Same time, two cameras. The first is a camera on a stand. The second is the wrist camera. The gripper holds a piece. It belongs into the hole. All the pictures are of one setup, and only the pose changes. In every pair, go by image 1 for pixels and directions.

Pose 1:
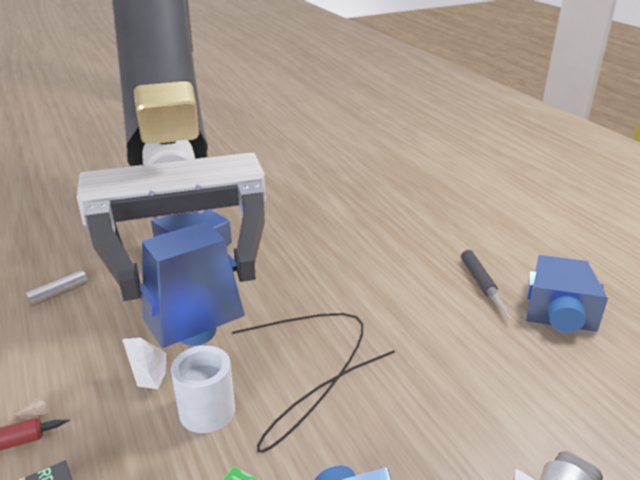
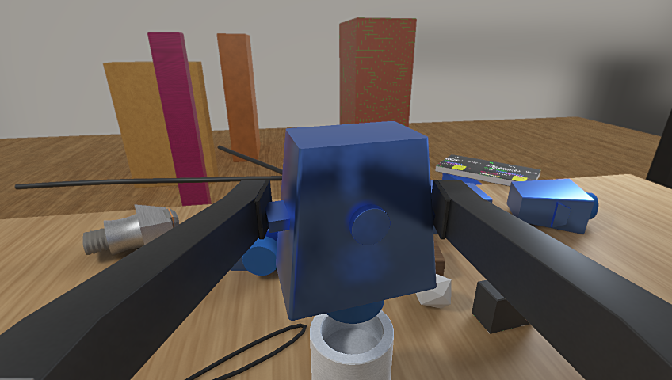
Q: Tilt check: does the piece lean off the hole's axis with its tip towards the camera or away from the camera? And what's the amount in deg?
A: 0°
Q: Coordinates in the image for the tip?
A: (196, 332)
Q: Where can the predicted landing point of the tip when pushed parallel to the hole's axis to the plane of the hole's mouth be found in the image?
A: (200, 357)
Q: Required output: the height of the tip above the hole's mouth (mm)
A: 21.9 mm

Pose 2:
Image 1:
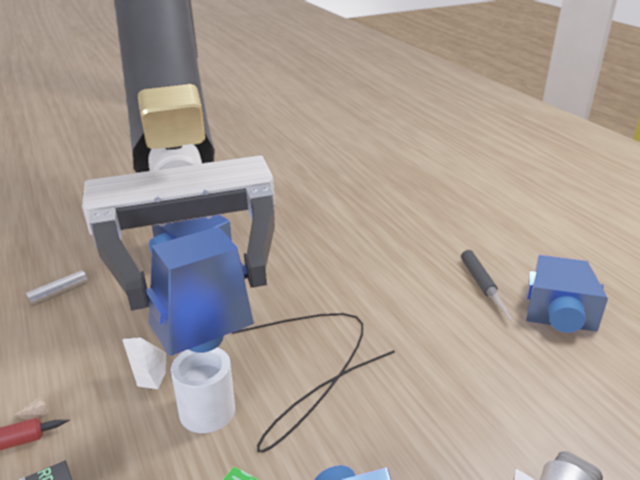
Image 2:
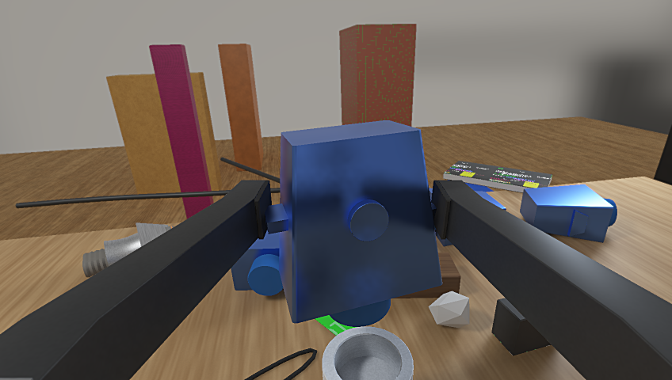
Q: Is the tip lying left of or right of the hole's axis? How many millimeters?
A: Right, 3.7 mm
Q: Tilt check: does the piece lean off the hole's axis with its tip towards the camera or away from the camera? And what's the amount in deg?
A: Away, 2°
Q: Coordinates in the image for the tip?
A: (202, 338)
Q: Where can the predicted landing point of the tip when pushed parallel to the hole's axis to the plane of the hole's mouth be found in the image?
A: (206, 368)
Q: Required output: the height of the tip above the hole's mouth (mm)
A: 25.4 mm
